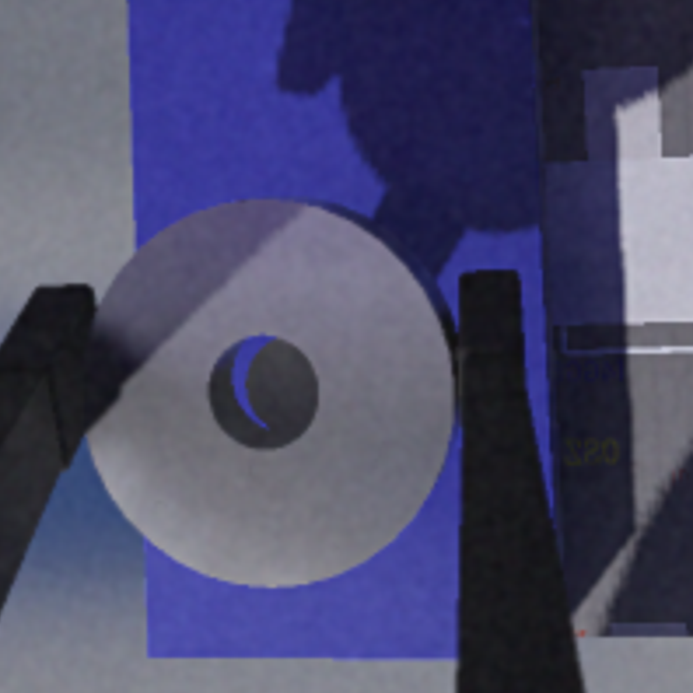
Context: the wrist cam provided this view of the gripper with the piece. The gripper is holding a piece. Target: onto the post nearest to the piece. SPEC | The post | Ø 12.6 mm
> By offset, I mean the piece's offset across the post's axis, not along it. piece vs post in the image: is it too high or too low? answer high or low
high

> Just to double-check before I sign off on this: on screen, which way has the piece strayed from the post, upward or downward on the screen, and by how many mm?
Upward, 1.3 mm
